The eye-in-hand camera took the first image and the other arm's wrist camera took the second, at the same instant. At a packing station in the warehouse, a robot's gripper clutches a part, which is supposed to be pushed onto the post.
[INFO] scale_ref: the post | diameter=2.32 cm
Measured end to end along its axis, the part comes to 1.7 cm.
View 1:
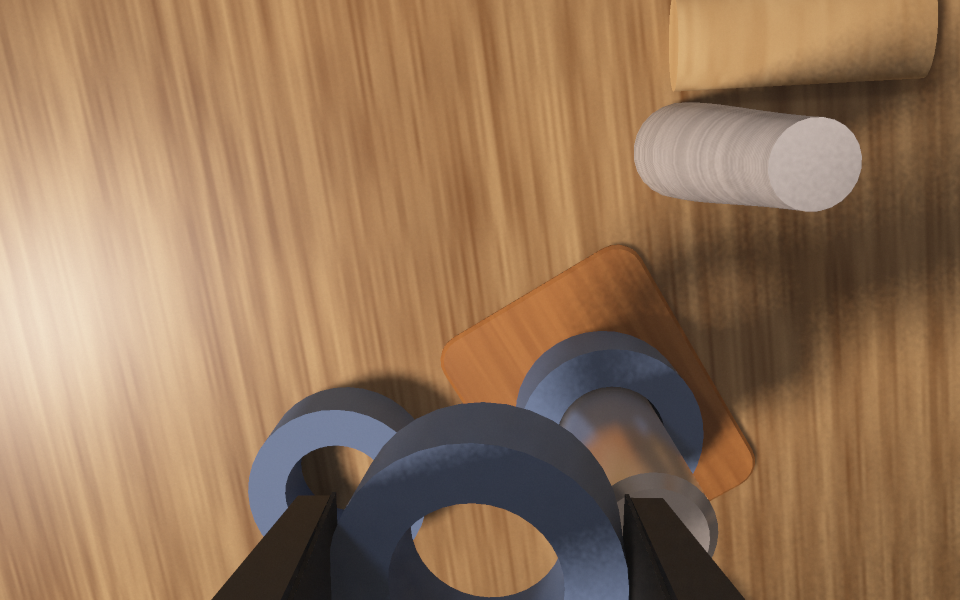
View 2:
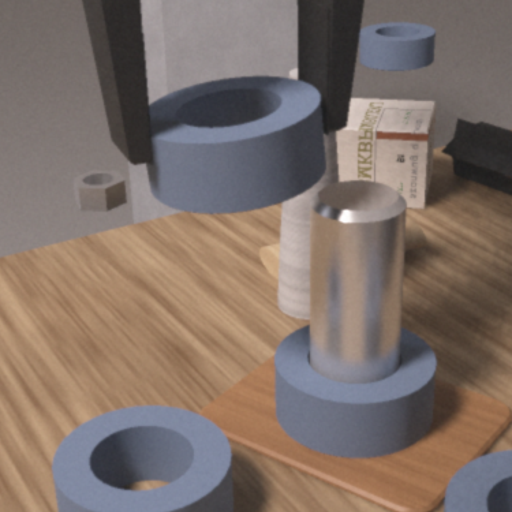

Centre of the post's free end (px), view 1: (653, 541)
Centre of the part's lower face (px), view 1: (486, 527)
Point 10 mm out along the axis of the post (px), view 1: (666, 572)
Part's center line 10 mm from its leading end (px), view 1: (480, 560)
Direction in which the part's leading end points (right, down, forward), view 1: [0.10, -0.21, 0.97]
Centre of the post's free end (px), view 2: (358, 195)
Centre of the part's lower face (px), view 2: (237, 174)
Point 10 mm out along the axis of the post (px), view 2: (359, 156)
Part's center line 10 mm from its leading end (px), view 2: (232, 135)
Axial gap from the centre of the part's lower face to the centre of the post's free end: 8.0 mm
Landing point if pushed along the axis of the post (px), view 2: (238, 205)
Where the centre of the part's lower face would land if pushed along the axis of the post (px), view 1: (486, 504)
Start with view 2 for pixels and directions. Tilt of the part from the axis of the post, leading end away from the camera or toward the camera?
Away
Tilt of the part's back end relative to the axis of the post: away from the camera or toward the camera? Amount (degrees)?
2° toward
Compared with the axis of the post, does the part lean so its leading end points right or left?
Right
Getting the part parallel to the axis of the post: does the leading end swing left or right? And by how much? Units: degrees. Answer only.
5° left
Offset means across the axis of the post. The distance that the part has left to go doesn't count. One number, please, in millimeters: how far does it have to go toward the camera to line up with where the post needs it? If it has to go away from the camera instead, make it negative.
-5.5 mm
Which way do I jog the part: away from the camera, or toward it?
away
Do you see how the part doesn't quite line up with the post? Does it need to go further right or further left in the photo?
It needs to go further right.
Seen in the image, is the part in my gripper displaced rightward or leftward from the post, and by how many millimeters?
Leftward, 28.7 mm
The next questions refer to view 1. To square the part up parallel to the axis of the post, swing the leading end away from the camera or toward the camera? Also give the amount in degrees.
1° toward
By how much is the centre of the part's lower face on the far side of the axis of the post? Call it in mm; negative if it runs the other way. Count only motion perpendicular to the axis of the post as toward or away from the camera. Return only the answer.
-12.9
